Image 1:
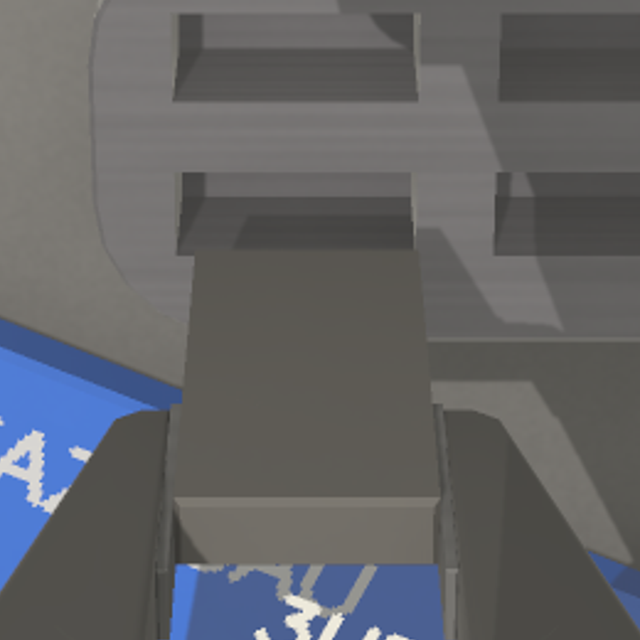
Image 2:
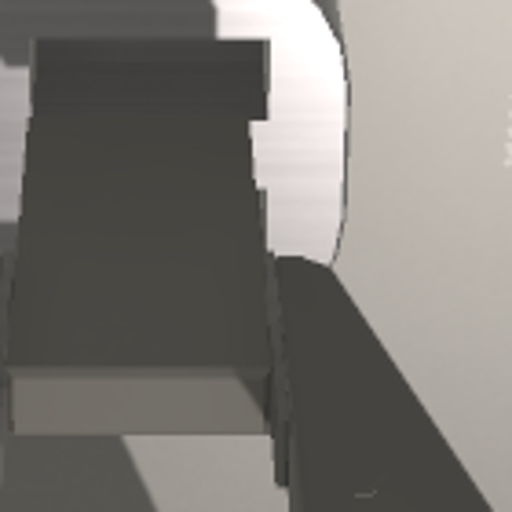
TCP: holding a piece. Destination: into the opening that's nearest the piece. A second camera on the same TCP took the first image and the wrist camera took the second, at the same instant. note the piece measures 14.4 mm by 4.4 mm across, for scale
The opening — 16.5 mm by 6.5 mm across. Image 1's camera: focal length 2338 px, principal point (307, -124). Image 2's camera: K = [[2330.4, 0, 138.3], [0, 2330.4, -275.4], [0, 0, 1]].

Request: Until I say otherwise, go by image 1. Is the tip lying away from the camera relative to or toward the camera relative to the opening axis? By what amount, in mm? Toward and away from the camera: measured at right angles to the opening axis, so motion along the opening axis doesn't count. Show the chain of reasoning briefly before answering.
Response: Image 1: tip at (307, 276), opening at (295, 214)
Image 2: tip at (138, 144), opening at (149, 80)
Let g be the gap along the axis, d the offset away from image 1's camera, and s the offset to the right in image 1
s ≈ 0.8 mm
In image 1 it looks 3.9 mm out along the axis: 0.48 g + 0.88 d = 3.9
In image 2 it looks 4.1 mm out along the axis: 0.49 g - 0.87 d - 0.01 s = 4.1
Solving: g = 8.3 mm, d = -0.1 mm
Answer: toward, 0.1 mm
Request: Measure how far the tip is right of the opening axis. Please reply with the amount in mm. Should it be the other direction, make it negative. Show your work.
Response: Tip at (307, 276), opening at (295, 214)
Gap along the axis ≈ 8.3 mm
Pushed straight in, it lands at (307, 213)
Its miss has a component of 11.2 px right
Scale that way ≈ 14.63 px/mm
Offset = 11.2 / 14.63 = 0.8 mm
Answer: 0.8
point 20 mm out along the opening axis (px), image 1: (294, 376)
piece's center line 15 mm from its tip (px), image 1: (307, 406)
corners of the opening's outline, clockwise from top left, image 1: (174, 172), (417, 172), (415, 256), (175, 256)
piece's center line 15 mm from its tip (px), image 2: (138, 275)
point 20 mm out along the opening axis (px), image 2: (151, 243)
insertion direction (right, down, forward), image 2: [0.00, -0.35, 0.94]
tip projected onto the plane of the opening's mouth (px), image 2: (138, 81)
